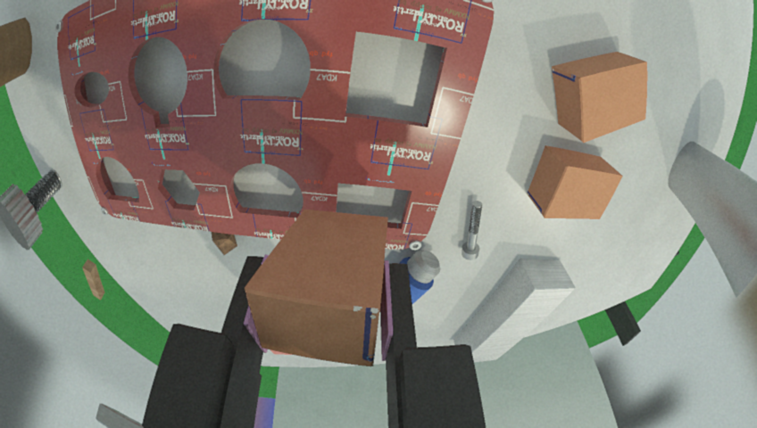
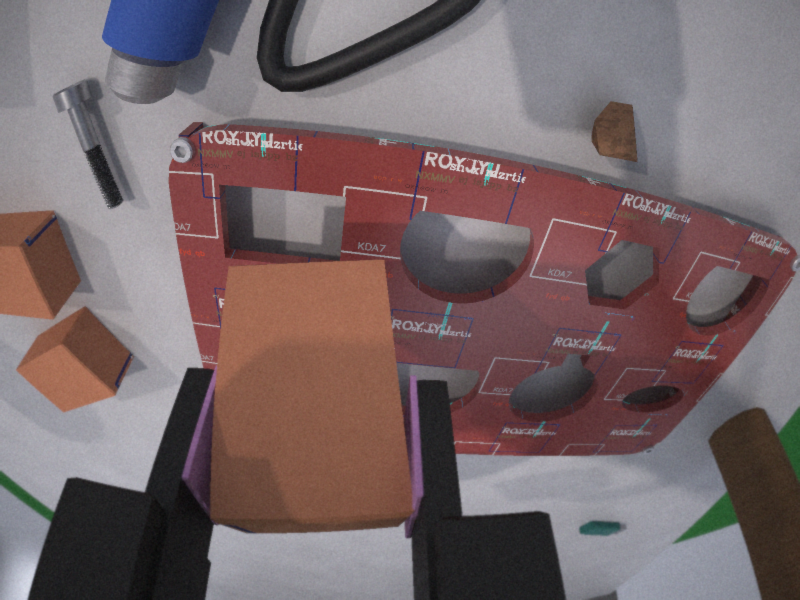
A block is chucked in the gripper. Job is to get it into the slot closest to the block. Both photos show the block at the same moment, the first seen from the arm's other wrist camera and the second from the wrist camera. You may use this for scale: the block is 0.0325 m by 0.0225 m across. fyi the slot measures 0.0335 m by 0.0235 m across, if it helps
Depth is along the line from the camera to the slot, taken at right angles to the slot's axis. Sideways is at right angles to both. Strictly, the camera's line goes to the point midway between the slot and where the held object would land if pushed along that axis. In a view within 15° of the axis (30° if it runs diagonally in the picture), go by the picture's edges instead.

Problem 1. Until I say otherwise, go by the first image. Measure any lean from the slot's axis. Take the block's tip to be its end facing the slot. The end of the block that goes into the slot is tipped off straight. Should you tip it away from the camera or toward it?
toward
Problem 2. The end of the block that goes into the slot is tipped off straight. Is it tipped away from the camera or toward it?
away
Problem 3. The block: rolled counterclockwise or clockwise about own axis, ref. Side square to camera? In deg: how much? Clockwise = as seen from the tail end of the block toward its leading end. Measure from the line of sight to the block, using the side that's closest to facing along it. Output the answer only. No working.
counterclockwise, 16°
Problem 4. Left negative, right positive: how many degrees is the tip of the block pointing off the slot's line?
7°
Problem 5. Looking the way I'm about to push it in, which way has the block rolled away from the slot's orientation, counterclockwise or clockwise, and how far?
Counterclockwise, 5°.
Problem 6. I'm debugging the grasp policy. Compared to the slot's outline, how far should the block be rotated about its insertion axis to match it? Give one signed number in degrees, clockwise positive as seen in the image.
5°
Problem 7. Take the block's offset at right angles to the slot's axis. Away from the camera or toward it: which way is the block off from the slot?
toward
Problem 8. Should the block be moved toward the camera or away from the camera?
away from the camera
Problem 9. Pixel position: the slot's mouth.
(372, 207)
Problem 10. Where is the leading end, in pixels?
(345, 238)
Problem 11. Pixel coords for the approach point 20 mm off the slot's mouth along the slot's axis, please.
(373, 237)
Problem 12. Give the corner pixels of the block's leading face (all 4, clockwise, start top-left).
(307, 210), (386, 218), (381, 264), (309, 255)
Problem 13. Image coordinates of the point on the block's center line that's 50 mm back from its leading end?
(312, 330)
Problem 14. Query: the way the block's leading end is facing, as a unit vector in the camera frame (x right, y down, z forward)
[0.07, -0.39, 0.92]
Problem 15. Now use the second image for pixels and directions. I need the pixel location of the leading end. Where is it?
(309, 291)
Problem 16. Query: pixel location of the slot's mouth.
(280, 228)
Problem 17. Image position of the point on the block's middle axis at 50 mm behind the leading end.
(316, 521)
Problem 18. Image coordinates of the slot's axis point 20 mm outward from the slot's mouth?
(262, 274)
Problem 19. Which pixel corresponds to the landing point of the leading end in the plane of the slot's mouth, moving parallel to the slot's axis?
(323, 236)
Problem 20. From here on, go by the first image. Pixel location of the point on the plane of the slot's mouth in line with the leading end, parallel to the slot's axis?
(347, 203)
